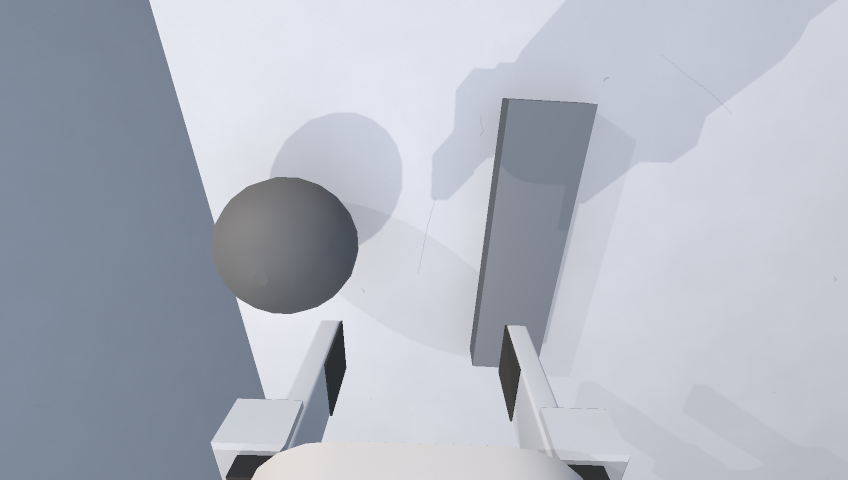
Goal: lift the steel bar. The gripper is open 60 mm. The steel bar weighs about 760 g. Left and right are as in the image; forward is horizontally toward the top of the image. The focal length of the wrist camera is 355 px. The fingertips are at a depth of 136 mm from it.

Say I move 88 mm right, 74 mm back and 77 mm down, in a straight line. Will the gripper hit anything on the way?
Yes

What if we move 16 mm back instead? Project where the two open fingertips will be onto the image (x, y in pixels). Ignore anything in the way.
(348, 377) and (497, 381)

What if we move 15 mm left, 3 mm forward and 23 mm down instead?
(321, 302) and (457, 306)

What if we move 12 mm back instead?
(347, 369) and (498, 373)
